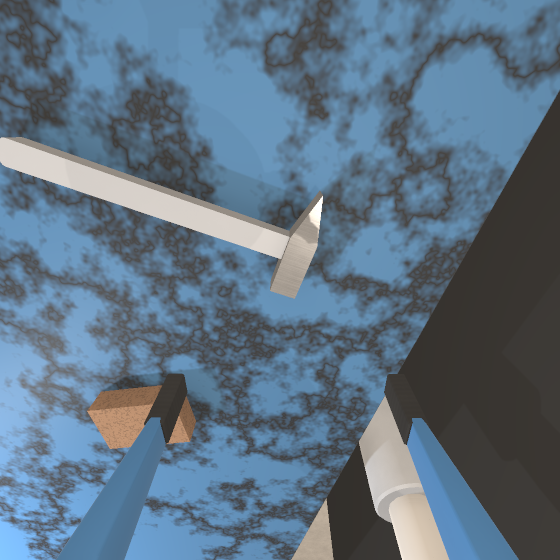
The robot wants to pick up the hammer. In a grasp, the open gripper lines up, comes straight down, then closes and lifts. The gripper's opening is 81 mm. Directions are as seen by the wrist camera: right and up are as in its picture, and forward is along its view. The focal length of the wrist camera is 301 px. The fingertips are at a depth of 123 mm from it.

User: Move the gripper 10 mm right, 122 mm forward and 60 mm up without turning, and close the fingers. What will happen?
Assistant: It's held firmly, and lifts cleanly.

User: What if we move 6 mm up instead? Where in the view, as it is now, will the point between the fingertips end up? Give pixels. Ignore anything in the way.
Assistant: (285, 367)

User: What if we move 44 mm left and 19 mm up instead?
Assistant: (176, 337)

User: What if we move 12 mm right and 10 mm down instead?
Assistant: (314, 407)

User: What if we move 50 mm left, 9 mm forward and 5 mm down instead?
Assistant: (170, 386)
